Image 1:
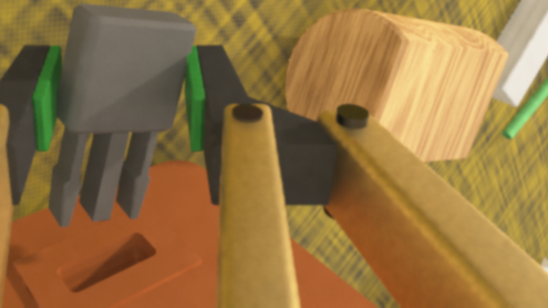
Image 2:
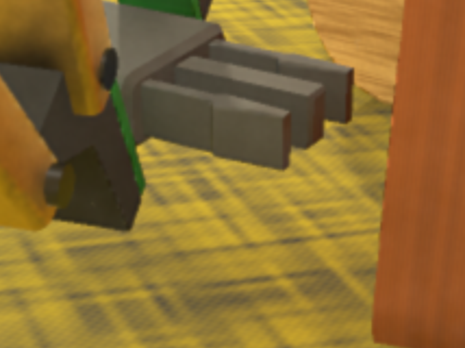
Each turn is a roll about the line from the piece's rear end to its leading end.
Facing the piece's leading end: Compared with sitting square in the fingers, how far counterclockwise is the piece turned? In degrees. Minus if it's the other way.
-29.5
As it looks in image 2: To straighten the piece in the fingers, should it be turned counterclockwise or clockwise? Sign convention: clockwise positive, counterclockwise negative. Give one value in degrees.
-29.5
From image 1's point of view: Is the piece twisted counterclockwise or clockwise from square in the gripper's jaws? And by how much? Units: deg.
Counterclockwise, 29.5°
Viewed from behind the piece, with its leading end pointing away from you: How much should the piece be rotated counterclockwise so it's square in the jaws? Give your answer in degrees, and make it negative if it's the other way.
-29.5
